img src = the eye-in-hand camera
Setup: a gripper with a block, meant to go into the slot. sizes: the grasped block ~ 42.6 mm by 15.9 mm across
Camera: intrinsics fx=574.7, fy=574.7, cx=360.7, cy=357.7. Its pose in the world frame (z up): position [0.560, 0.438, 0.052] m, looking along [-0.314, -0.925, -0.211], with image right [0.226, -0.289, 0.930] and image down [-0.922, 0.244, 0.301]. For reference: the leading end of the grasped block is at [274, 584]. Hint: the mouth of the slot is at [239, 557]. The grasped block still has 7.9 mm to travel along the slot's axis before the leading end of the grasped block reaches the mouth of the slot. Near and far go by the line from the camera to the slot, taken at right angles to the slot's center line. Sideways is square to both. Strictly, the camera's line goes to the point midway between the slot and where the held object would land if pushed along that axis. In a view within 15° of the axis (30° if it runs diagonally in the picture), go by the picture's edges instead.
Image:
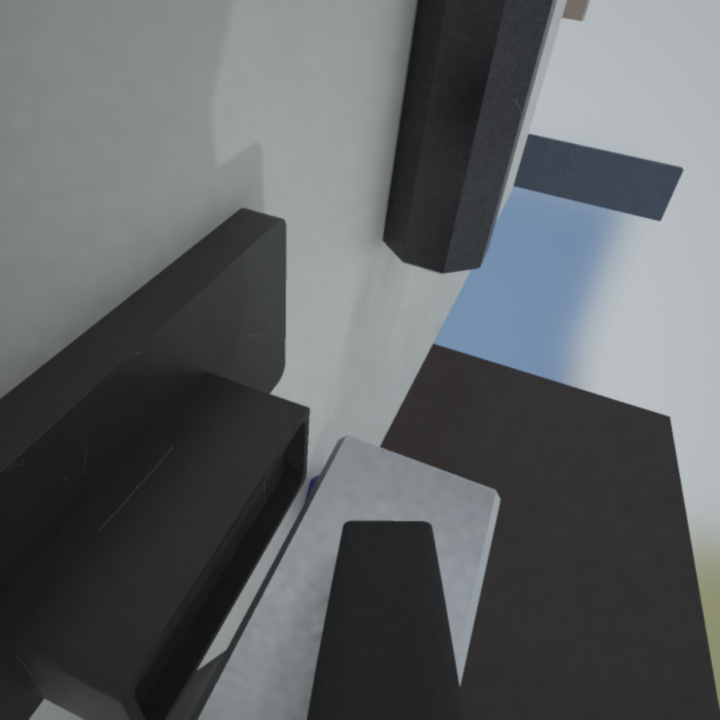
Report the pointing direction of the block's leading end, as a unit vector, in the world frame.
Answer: [0.03, 0.03, -1.00]
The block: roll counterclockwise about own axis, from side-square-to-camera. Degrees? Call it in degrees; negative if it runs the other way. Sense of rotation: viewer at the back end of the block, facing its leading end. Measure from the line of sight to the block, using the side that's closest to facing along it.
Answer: -24.4
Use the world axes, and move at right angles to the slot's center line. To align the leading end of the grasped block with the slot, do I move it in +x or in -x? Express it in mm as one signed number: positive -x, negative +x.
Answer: 4.0
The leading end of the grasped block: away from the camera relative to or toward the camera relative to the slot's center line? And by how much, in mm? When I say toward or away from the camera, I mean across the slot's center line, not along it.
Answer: 7.5 mm toward
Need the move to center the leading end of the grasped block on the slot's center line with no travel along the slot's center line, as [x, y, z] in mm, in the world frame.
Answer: [-4.0, -6.5, 0.0]
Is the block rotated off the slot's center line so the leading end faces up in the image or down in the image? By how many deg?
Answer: 0.2° up
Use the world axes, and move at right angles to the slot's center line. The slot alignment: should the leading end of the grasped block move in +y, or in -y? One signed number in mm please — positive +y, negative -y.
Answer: -6.5
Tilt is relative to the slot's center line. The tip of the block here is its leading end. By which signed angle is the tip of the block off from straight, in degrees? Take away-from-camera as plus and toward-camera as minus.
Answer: -2.1°
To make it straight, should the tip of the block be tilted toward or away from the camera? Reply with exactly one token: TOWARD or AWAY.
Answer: AWAY
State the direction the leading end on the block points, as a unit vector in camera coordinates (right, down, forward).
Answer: [-0.93, -0.32, 0.18]
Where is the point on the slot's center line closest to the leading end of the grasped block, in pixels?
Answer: [289, 578]
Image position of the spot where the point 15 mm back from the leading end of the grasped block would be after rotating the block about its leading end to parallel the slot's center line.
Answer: [386, 631]
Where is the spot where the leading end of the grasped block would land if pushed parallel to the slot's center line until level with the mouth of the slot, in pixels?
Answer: [219, 560]
